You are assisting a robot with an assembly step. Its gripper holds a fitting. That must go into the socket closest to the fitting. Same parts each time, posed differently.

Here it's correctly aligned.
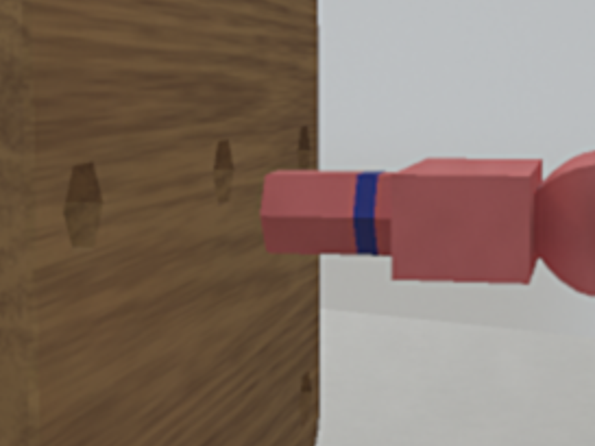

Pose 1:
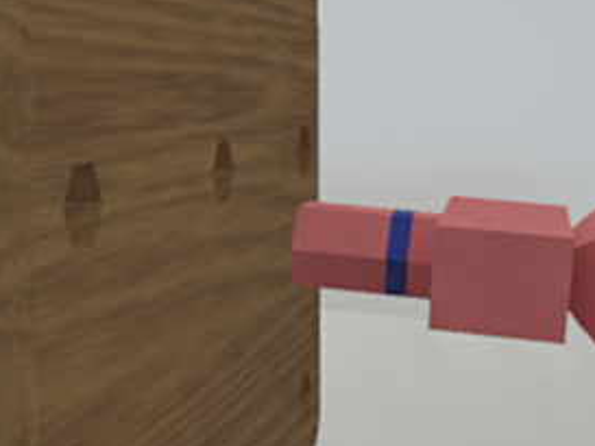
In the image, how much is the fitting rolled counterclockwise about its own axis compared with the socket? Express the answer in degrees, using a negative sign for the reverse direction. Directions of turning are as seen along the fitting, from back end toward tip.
1

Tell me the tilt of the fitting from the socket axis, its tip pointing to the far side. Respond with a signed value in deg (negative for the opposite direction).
-4

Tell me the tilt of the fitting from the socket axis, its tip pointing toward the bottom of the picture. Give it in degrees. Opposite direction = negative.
-4
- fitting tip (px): (299, 242)

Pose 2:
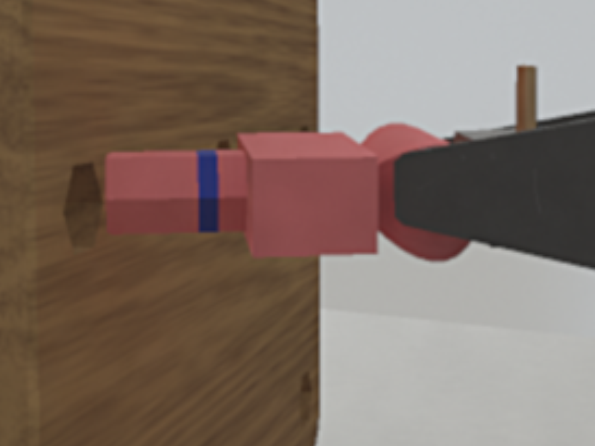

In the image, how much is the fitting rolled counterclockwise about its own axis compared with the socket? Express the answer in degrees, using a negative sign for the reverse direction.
4

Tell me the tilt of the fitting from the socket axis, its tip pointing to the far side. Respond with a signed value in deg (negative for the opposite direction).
-20

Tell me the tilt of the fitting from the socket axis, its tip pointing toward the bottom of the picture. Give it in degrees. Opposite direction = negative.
2
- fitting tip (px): (107, 192)

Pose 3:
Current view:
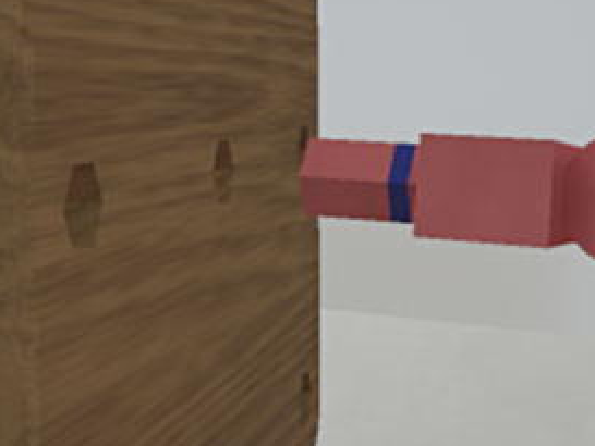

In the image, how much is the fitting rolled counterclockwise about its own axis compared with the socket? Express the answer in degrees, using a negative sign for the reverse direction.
-5

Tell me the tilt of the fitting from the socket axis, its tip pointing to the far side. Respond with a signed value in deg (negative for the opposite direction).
7

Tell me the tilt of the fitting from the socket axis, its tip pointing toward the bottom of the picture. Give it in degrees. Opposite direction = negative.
-3
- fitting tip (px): (313, 176)

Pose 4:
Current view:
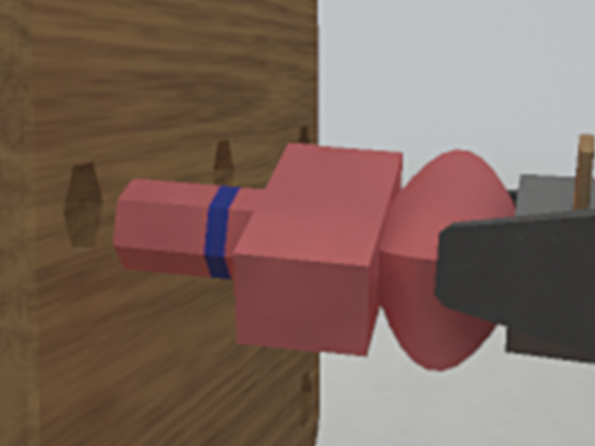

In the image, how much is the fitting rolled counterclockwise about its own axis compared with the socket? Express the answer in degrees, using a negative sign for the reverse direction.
22

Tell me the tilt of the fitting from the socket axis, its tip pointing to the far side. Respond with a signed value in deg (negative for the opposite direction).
-3

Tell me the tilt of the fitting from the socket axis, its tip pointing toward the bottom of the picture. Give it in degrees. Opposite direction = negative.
-4
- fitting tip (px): (127, 223)

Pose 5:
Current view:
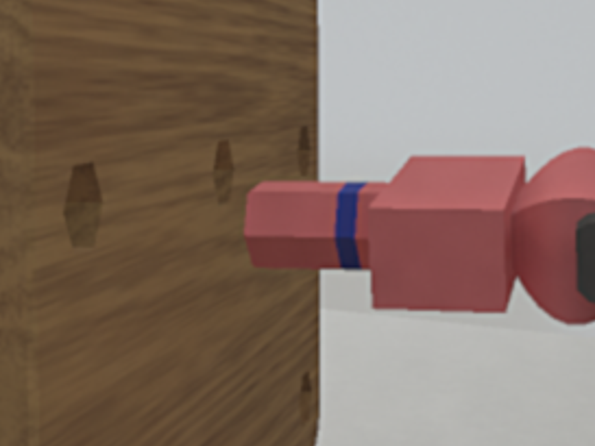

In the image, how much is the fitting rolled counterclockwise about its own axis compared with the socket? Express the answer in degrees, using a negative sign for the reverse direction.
8

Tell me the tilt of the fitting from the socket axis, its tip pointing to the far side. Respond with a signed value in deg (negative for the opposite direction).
1

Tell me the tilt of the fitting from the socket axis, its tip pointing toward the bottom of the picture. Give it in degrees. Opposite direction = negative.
0
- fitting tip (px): (256, 224)

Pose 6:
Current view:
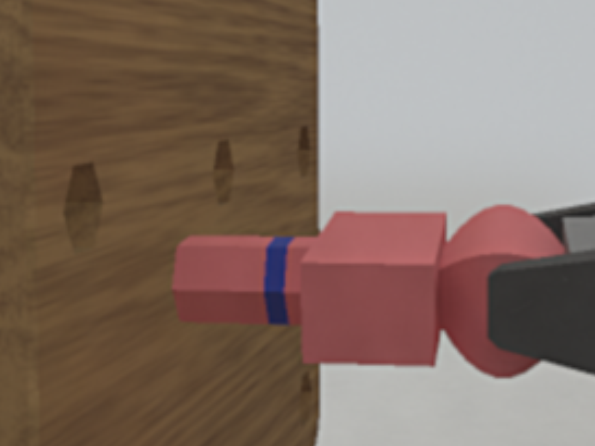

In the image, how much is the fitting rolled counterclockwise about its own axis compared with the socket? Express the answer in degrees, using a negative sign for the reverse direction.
5

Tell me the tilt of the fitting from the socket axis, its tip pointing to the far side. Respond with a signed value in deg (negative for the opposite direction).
-4

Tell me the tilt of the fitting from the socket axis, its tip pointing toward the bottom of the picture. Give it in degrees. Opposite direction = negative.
1
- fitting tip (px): (183, 278)

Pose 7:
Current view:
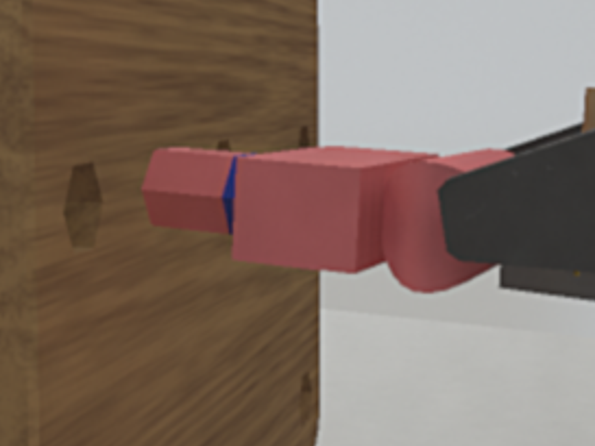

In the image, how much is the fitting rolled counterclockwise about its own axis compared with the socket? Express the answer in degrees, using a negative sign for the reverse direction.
0

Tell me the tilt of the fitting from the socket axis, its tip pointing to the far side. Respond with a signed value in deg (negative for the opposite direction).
9

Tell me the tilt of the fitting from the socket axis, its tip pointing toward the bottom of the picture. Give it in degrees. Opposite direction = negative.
-4
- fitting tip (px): (162, 185)
